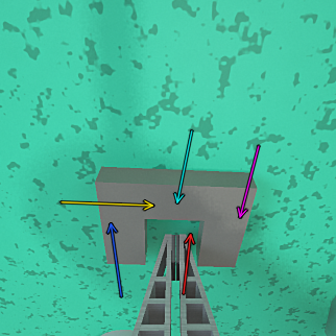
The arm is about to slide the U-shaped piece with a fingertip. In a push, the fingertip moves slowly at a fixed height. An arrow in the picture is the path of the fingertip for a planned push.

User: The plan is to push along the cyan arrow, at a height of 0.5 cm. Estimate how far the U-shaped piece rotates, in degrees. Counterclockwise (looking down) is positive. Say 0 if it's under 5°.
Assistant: 0
